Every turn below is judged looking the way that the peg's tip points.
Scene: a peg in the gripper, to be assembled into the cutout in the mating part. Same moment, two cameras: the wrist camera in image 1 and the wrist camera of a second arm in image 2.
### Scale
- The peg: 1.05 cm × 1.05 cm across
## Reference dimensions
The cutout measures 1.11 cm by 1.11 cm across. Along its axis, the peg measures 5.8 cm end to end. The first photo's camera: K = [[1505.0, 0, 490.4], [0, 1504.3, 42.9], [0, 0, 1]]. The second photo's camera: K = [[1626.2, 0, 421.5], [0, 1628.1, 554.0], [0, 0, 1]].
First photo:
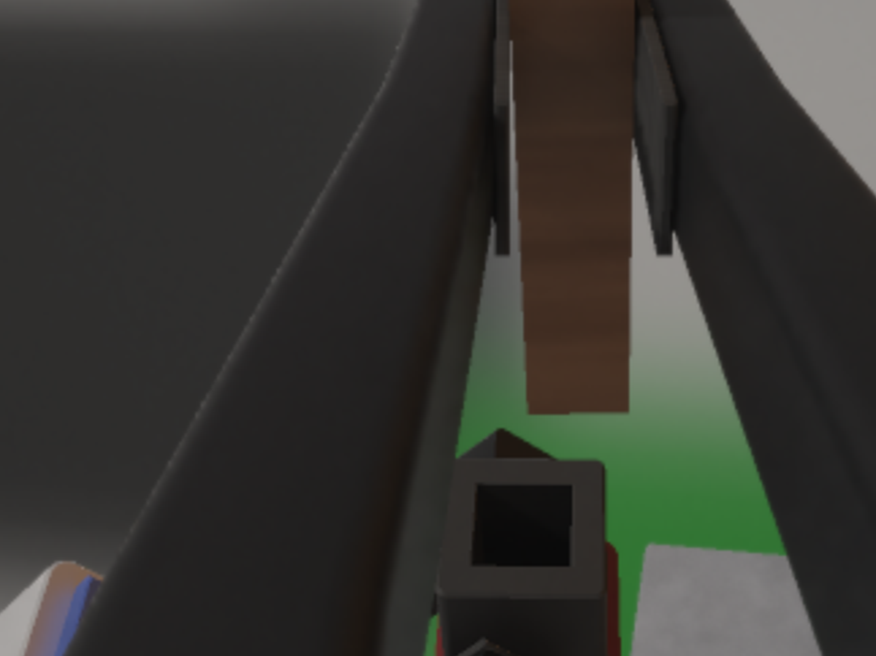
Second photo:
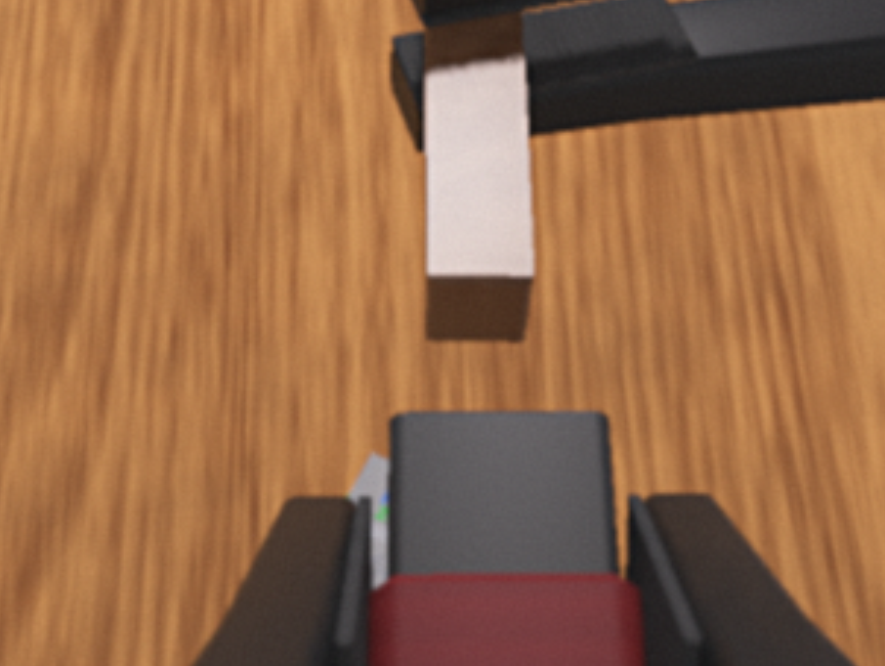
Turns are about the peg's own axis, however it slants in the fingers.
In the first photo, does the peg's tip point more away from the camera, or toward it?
away

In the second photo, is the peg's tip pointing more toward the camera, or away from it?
toward
